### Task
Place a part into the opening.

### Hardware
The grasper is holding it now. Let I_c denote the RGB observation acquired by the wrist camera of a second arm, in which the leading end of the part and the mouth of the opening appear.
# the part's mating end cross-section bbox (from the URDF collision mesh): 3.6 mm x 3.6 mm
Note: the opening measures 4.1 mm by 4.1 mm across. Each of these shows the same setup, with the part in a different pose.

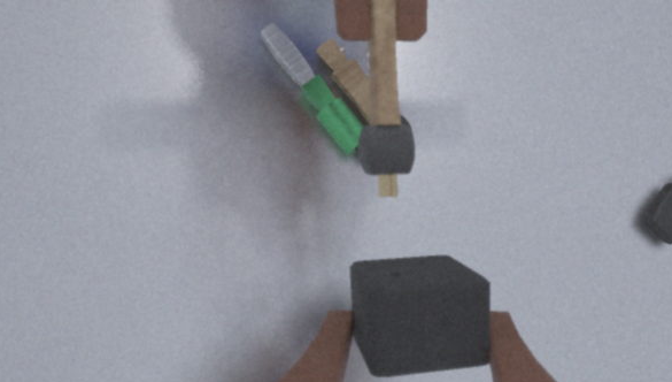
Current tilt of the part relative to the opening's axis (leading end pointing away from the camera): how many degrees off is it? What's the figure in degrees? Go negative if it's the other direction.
0
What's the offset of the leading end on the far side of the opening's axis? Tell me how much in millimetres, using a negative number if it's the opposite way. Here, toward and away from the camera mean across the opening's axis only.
0.0
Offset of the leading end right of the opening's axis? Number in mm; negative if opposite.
0.0
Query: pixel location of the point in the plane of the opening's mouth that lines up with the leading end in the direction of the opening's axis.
[390, 274]

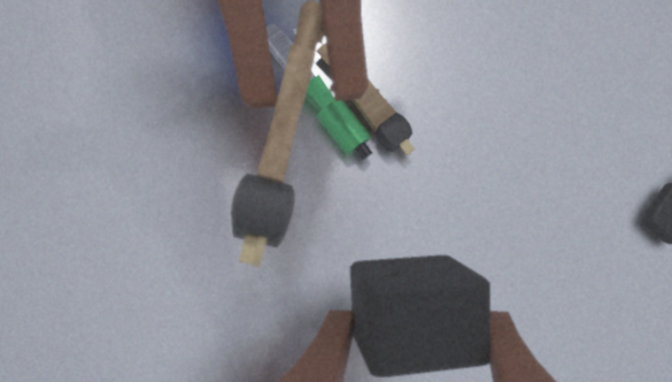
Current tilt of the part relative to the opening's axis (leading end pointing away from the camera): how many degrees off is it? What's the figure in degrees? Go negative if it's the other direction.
-22
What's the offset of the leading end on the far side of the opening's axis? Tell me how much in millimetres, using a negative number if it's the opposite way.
-19.8
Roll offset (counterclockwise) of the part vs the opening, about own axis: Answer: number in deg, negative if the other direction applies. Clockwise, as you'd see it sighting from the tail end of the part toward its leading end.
0
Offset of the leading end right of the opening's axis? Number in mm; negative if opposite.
-26.4
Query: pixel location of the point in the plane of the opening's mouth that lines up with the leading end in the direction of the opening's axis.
[252, 307]

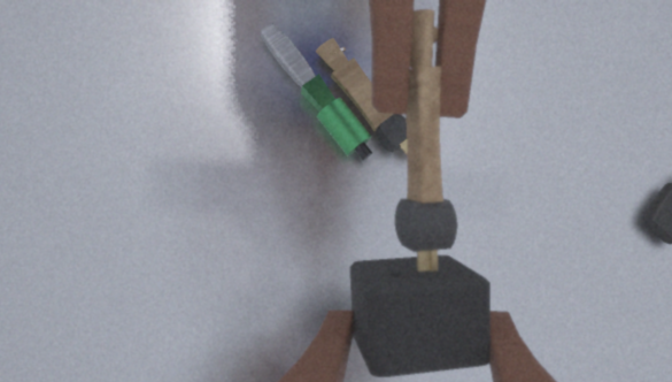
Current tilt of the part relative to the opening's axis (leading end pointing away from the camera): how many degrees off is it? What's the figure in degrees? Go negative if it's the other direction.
1
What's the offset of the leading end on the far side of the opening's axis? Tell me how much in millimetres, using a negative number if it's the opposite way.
-4.5
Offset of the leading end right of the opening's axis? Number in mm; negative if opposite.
7.4
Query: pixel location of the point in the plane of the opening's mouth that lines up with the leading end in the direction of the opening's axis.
[426, 278]

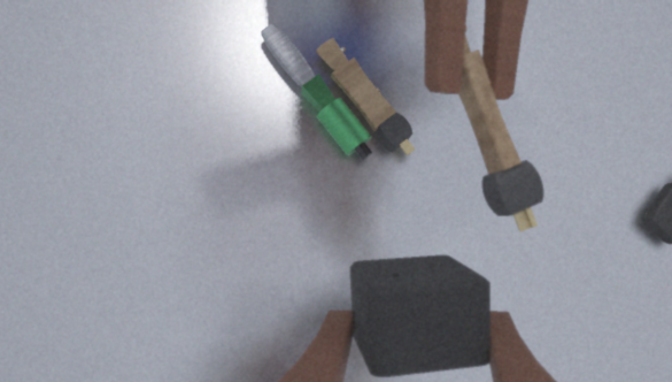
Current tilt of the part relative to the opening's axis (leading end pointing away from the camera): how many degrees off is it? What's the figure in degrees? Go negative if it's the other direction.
0
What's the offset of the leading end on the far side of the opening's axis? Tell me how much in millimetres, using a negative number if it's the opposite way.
10.5
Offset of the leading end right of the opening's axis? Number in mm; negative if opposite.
29.8
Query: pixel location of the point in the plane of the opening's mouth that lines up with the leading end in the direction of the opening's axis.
[527, 262]

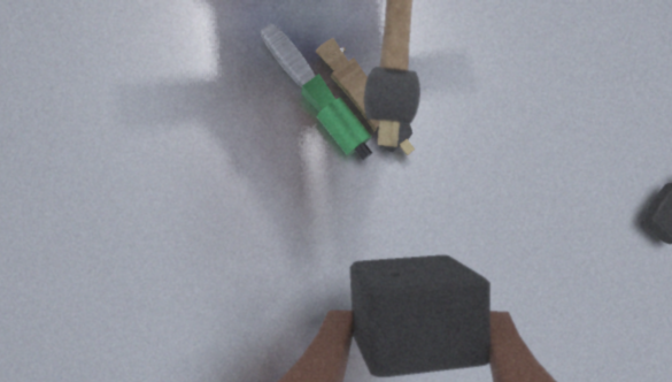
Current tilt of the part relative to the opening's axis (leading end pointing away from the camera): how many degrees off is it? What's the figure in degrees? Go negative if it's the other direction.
1
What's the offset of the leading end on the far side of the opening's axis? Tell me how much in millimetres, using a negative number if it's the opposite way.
-1.6
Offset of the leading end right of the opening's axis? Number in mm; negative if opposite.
0.2
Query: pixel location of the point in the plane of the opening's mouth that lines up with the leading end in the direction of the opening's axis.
[392, 276]

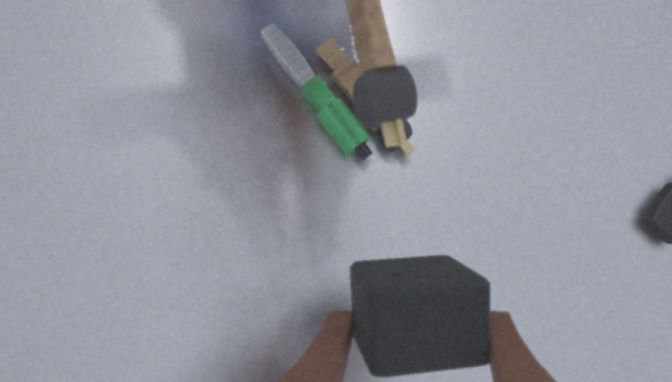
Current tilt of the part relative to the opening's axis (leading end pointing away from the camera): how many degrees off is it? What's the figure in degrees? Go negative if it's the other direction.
-6
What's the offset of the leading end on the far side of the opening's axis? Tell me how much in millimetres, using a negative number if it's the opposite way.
-1.8
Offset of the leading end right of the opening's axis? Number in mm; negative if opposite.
1.9
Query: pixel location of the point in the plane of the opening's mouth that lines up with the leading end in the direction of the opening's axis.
[400, 276]

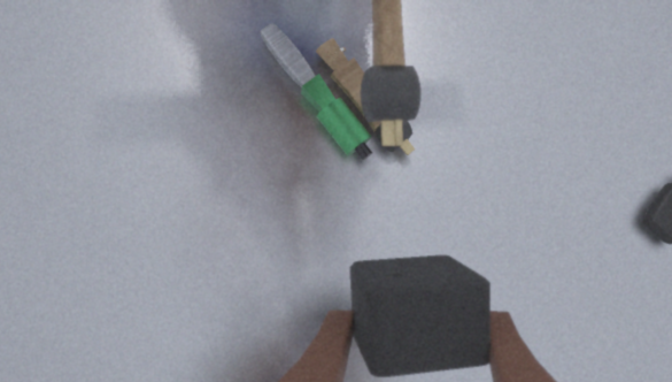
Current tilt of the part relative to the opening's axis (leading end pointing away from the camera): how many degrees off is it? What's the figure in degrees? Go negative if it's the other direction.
0
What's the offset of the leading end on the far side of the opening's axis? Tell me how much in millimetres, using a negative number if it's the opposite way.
-5.1
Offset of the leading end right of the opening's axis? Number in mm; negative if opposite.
1.2
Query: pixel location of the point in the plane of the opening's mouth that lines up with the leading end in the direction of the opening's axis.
[396, 279]

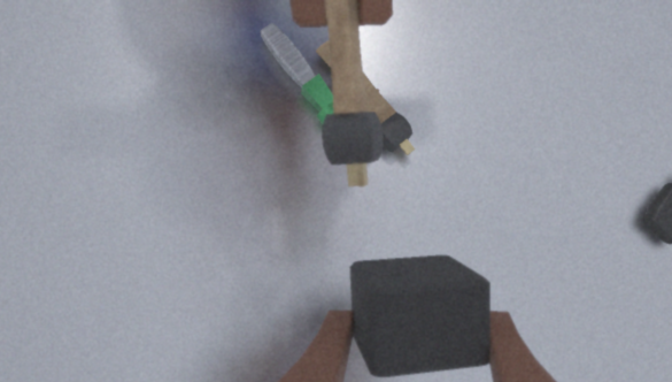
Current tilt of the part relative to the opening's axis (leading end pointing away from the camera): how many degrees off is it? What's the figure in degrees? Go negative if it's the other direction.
2
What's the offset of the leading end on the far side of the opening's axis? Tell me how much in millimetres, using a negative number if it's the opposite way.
-1.4
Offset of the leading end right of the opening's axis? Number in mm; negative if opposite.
-6.0
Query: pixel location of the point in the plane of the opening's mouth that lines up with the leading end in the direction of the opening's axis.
[362, 277]
